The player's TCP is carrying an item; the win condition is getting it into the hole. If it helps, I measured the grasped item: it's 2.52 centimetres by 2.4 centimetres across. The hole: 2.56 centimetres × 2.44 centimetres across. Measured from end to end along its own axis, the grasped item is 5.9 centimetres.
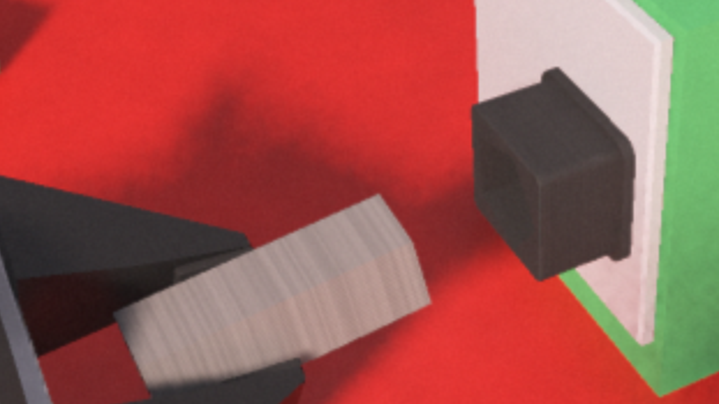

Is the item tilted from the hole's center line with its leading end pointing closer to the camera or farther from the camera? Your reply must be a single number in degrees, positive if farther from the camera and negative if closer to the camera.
-4.2

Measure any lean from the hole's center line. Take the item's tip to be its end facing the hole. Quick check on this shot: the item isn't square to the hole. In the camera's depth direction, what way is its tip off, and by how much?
Toward the camera, 4.2°

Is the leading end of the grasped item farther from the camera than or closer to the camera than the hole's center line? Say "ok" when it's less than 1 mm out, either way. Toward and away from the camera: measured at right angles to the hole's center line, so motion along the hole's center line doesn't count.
Farther

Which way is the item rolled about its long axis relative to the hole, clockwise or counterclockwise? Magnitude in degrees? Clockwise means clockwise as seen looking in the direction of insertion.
Clockwise, 22.2°

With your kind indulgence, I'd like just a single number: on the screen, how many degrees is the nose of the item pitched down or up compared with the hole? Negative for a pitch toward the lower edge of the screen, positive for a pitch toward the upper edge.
+4.5°

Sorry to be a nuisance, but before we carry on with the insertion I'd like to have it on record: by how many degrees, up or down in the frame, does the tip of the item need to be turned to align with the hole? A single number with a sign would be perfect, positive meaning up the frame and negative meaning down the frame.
-4.5°

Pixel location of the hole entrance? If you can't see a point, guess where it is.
x=504, y=193

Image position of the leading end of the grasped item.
x=401, y=251

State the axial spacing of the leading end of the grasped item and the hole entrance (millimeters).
24.7 mm

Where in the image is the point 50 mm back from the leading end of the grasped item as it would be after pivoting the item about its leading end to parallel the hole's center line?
x=173, y=335

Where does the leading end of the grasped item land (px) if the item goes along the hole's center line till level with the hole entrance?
x=505, y=213
